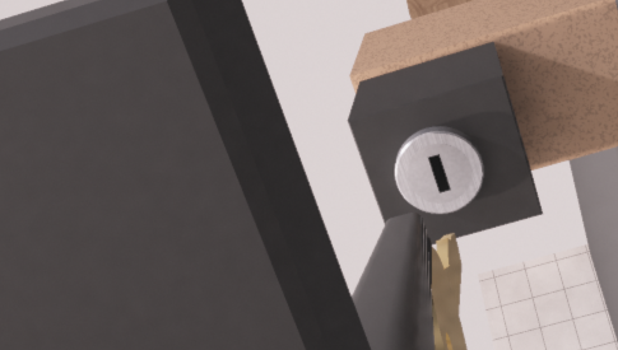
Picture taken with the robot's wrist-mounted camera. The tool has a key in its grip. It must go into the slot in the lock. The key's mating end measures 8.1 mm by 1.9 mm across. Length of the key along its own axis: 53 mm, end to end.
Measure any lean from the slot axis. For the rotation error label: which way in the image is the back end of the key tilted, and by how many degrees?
Left, 2°

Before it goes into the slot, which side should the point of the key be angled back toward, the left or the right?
It should be angled back toward the left.

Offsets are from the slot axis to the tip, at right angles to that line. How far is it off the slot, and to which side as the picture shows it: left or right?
2.1 mm to the right

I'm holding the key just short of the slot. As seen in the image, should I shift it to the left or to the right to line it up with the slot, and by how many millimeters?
To the left, 2.1 mm

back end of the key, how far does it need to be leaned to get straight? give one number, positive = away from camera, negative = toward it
+9°

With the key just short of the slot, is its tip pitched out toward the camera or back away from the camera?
Back away from the camera

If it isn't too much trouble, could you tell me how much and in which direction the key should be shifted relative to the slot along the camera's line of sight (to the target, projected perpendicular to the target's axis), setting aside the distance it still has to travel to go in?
1.4 mm away from the camera

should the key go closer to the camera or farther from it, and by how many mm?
farther from the camera, 1.4 mm
